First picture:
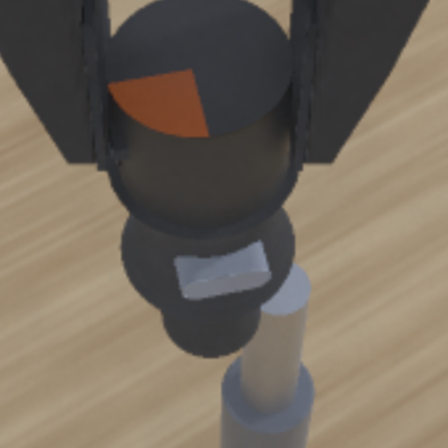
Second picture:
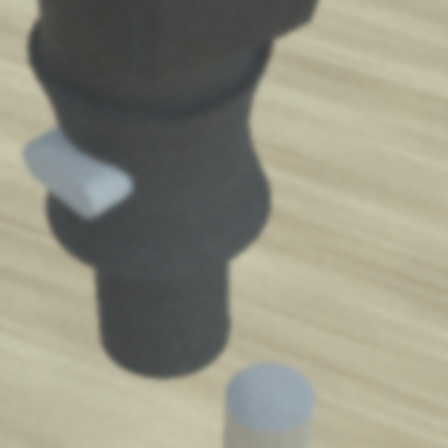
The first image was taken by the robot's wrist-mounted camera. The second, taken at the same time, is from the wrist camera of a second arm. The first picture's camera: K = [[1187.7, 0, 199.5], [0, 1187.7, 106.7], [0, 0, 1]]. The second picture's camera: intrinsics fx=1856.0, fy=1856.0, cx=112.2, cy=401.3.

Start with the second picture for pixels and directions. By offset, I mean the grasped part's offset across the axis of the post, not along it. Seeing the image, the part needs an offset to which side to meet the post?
The right
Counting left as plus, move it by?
-11.3 mm
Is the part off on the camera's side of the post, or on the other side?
the other side
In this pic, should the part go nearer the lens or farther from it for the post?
Nearer
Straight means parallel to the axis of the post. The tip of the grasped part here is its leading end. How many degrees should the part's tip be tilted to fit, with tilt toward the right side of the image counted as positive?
-2.4°
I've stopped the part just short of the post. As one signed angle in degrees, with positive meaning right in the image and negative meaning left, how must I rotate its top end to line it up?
2.4°
